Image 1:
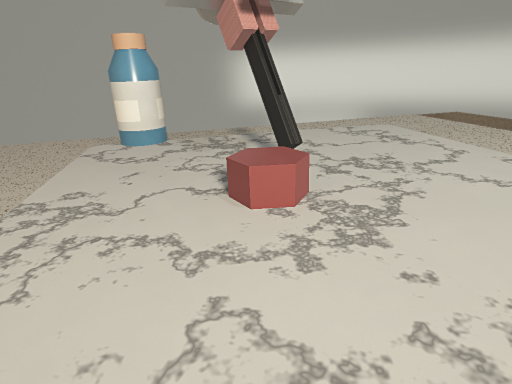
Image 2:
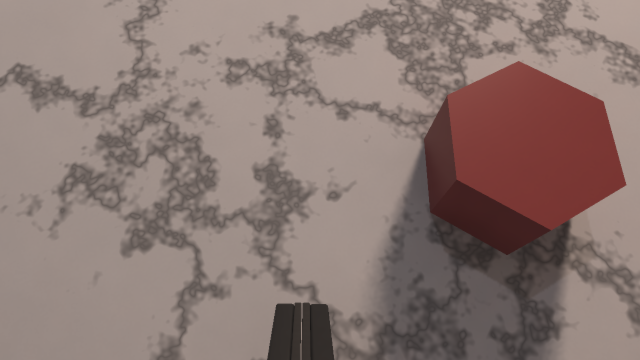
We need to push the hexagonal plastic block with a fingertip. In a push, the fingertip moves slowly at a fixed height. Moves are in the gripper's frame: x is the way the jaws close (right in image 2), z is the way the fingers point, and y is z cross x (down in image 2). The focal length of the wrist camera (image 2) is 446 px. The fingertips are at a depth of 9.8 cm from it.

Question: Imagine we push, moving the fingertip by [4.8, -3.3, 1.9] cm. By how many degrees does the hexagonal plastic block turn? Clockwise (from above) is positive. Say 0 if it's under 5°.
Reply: 0

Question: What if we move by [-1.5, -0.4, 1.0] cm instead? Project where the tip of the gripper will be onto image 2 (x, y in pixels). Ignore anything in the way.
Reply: [239, 299]

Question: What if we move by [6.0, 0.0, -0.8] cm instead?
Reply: [595, 358]

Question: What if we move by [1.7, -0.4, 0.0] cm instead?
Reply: [379, 318]

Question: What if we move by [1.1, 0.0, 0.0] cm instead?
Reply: [352, 336]
